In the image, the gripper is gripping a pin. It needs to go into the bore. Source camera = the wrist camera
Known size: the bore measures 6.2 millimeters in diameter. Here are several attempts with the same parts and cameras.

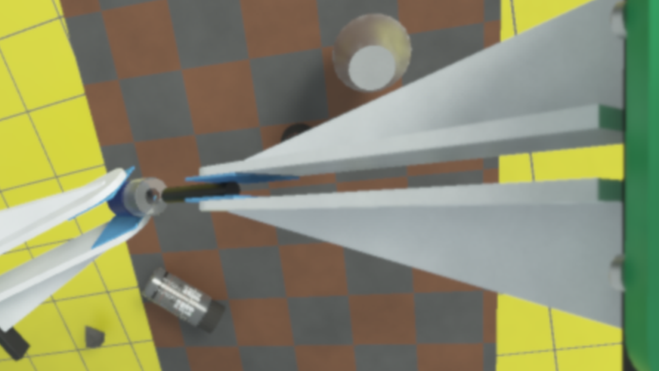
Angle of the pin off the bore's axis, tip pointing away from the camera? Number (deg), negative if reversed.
0.0
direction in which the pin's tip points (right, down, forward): [-0.52, -0.01, 0.85]
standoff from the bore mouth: 10.9 mm

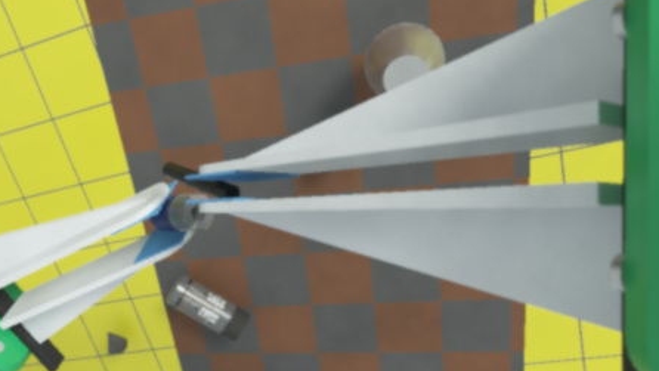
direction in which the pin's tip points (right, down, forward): [-0.51, -0.27, 0.82]
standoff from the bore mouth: 2.6 mm

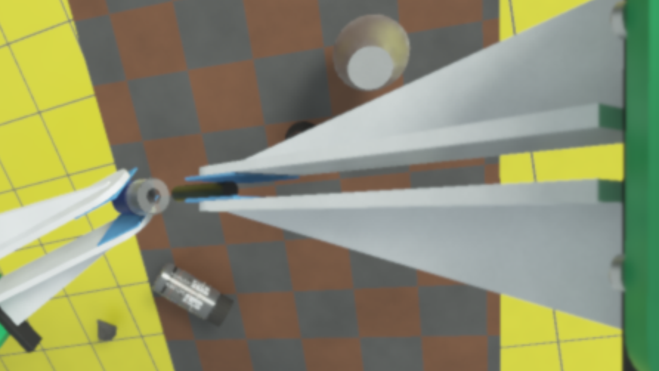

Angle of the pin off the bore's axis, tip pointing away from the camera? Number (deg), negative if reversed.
6.2
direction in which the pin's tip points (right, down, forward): [-0.41, -0.03, 0.91]
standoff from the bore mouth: 22.6 mm

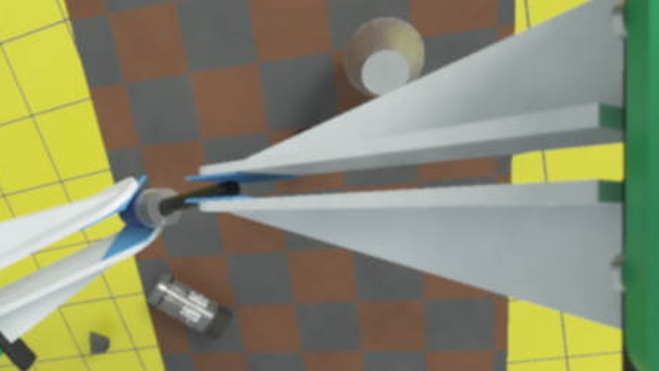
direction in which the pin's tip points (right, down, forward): [-0.52, 0.09, 0.85]
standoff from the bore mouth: 2.9 mm
